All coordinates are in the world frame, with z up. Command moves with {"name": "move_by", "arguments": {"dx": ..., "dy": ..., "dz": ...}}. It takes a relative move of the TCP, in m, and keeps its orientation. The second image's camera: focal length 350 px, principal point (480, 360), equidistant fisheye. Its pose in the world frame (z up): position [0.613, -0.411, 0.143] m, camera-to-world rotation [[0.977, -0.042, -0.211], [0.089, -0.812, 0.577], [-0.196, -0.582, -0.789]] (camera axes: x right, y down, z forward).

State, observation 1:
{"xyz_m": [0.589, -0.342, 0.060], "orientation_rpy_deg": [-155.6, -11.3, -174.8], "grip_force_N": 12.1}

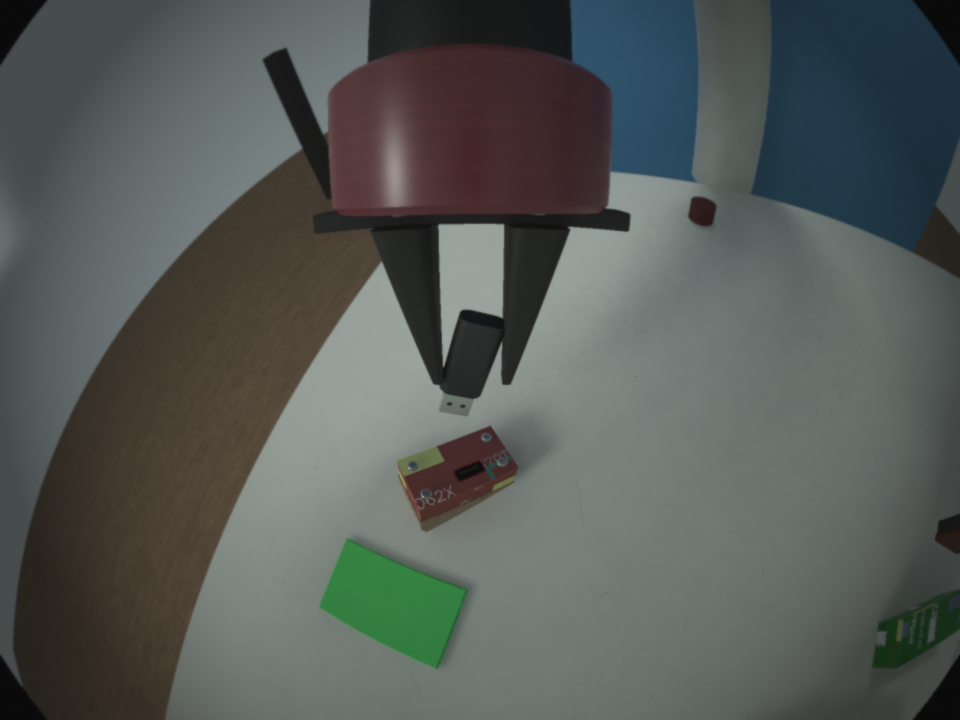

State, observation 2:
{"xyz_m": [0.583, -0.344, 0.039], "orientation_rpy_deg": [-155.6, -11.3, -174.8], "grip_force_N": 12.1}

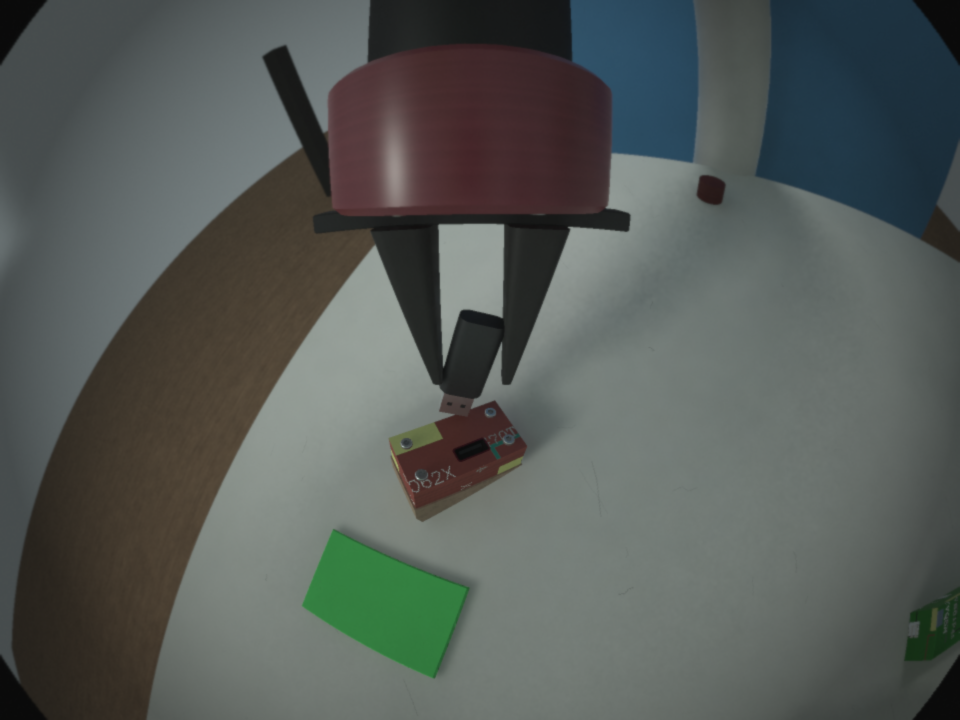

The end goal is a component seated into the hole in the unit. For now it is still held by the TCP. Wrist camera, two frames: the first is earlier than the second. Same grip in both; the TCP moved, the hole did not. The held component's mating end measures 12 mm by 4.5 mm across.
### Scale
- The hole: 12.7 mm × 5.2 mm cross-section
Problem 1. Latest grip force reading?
12.1 N

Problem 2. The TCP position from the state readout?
[0.583, -0.344, 0.039]
